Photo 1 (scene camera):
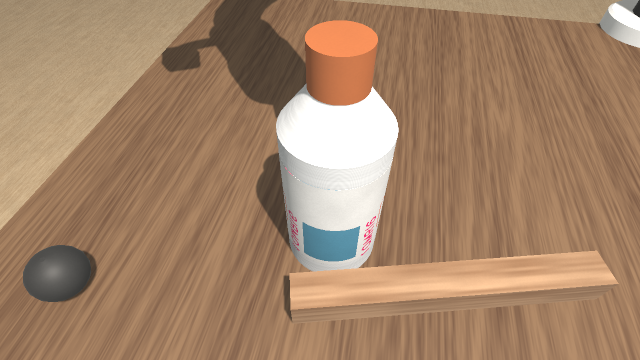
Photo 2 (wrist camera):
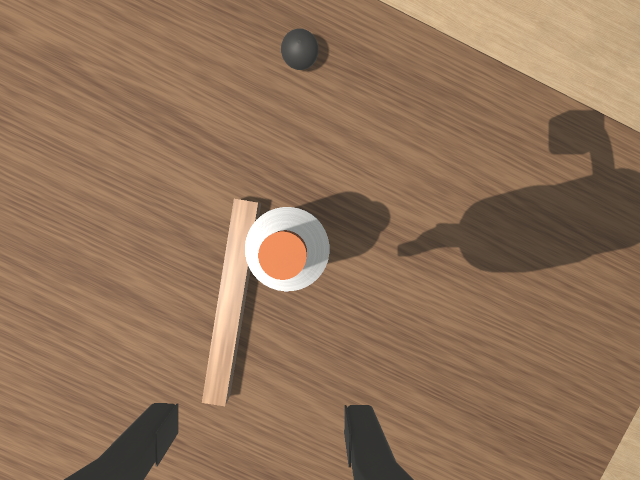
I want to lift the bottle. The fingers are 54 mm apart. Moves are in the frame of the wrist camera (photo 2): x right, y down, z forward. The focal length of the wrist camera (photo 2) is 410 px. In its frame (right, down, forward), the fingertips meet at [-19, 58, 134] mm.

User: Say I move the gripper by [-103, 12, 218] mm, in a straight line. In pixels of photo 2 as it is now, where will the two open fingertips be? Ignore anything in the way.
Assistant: [146, 321] and [210, 322]

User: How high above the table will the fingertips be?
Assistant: 31 mm

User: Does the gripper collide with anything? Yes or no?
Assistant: No

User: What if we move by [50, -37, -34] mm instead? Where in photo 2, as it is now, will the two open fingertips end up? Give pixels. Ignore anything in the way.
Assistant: [337, 326] and [557, 328]

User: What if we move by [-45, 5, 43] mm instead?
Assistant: [109, 387] and [235, 388]

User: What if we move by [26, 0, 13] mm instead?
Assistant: [265, 401] and [415, 403]
